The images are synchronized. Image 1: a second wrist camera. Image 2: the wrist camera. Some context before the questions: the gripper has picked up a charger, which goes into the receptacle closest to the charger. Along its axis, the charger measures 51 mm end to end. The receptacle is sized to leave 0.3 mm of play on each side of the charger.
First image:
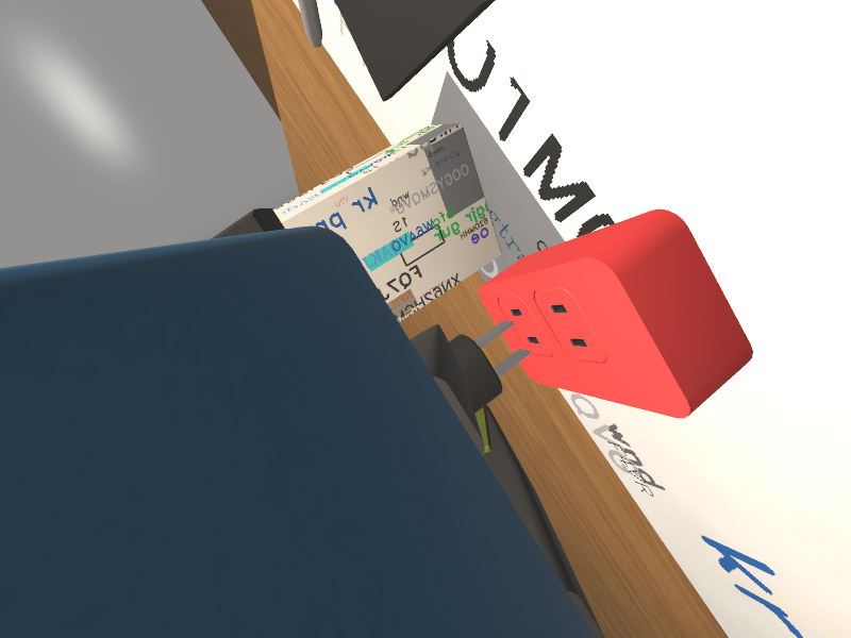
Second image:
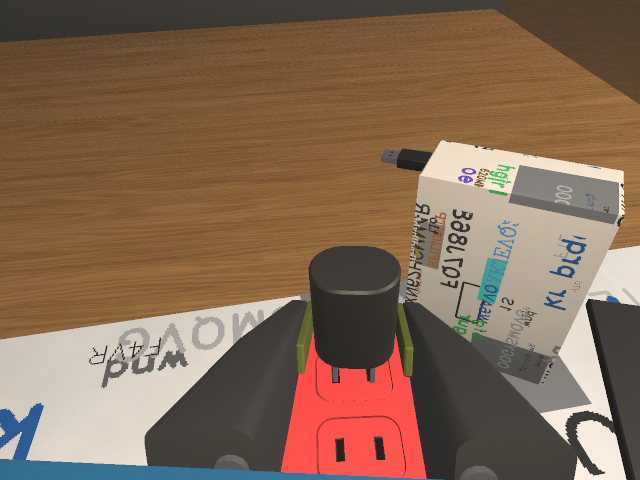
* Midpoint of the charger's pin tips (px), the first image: [517, 336]
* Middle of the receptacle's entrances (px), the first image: [524, 326]
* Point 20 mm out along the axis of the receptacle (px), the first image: [483, 355]
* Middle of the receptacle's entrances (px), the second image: [352, 373]
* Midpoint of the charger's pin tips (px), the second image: [354, 375]
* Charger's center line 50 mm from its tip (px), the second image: [354, 271]
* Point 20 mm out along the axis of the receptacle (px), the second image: [353, 339]
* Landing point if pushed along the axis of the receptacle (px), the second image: [353, 386]
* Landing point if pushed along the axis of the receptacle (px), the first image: [531, 326]

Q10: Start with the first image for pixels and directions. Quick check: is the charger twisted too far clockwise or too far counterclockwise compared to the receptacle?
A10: clockwise

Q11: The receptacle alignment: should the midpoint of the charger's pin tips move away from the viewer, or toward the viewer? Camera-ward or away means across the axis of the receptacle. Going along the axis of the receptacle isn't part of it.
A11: Away

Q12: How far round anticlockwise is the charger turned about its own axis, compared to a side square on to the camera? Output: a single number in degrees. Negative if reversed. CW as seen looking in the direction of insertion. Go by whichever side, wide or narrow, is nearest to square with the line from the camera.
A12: -22
